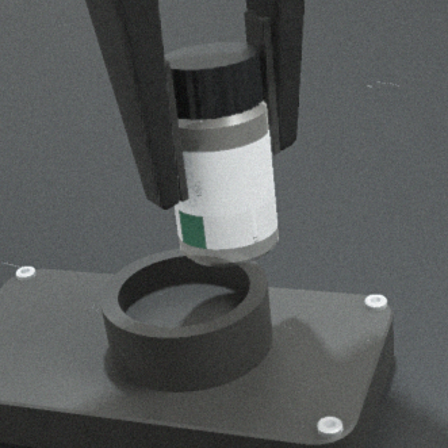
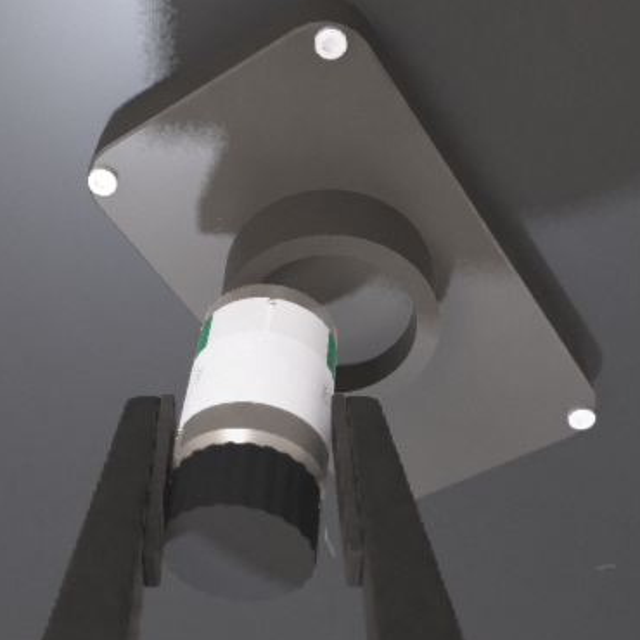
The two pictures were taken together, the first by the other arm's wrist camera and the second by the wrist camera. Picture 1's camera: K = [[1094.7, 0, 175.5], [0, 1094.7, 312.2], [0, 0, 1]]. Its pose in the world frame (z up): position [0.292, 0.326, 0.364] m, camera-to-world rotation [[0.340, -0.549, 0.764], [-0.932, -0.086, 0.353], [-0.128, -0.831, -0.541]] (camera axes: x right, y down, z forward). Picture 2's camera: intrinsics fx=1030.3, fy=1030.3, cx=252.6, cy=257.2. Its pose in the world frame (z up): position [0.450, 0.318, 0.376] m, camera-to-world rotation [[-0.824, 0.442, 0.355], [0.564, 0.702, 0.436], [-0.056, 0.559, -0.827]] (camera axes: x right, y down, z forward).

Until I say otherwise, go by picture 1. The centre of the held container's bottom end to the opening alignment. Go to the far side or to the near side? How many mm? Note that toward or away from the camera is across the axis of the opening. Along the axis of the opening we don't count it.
0 mm
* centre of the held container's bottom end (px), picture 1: [230, 249]
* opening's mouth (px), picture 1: [183, 289]
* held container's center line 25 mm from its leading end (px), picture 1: [219, 158]
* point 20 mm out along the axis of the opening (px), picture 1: [173, 223]
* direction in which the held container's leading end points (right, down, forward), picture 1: [0.12, 0.88, 0.45]
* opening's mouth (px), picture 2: [328, 327]
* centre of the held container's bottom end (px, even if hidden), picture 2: [270, 328]
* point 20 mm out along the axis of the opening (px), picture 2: [329, 394]
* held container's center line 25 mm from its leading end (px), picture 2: [255, 427]
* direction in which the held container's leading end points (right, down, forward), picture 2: [0.12, -0.62, 0.78]
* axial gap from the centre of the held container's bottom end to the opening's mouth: 10 mm
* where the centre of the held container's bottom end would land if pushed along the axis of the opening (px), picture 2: [273, 296]
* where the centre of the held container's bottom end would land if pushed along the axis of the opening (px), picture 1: [233, 282]
